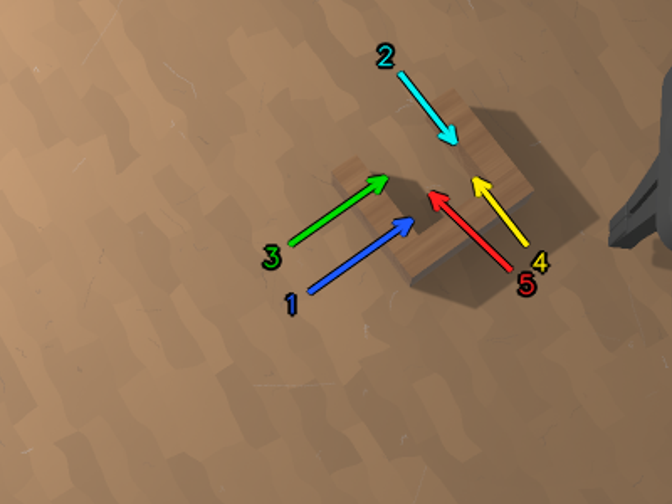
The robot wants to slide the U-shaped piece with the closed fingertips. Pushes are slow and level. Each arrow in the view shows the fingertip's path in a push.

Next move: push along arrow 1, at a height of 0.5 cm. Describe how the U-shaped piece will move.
It slides along with almost no turn.
